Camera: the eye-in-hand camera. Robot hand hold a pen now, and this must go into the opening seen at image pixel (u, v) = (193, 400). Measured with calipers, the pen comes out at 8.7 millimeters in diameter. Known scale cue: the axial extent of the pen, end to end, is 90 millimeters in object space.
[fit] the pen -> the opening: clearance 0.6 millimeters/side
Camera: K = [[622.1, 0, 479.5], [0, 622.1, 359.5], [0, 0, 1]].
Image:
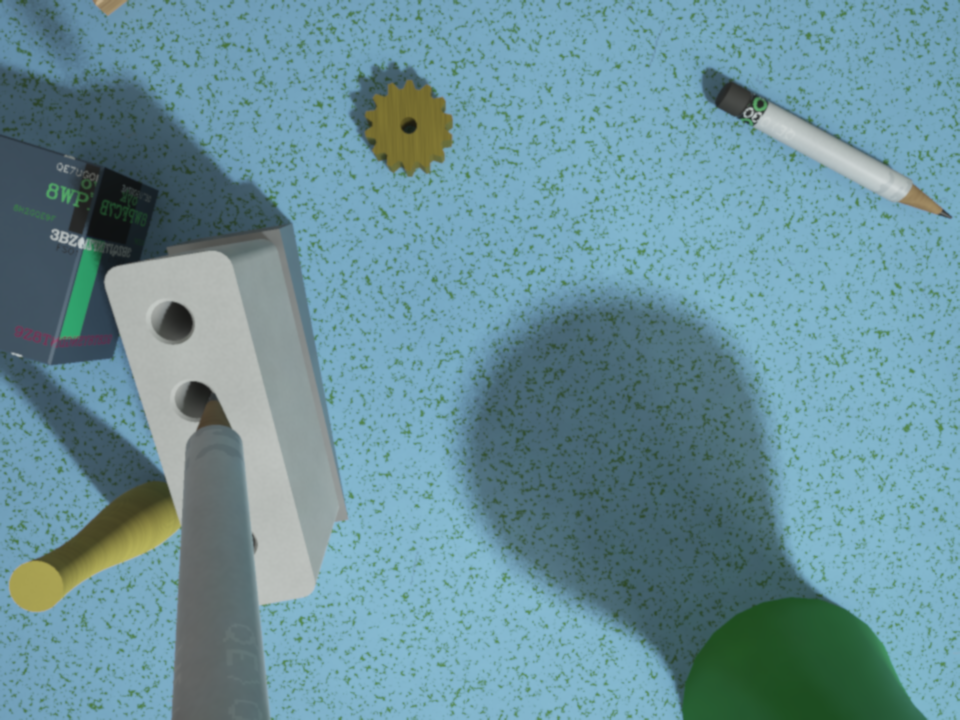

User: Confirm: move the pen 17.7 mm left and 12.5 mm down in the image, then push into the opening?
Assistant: Not yet. Tilt the pen's back end 18° left and 10° up in the image, pivoting on its leading end. Then make that move, and push it straight in.
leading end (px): (213, 394)
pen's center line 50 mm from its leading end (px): (217, 574)
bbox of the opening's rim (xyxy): [173, 381, 213, 419]
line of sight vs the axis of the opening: 27°
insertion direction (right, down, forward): [-0.07, -0.25, 0.97]
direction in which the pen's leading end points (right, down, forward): [-0.37, -0.39, 0.84]
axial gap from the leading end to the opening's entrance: 35.3 mm
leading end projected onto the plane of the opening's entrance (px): (262, 350)
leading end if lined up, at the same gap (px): (125, 458)
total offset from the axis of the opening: 21.7 mm
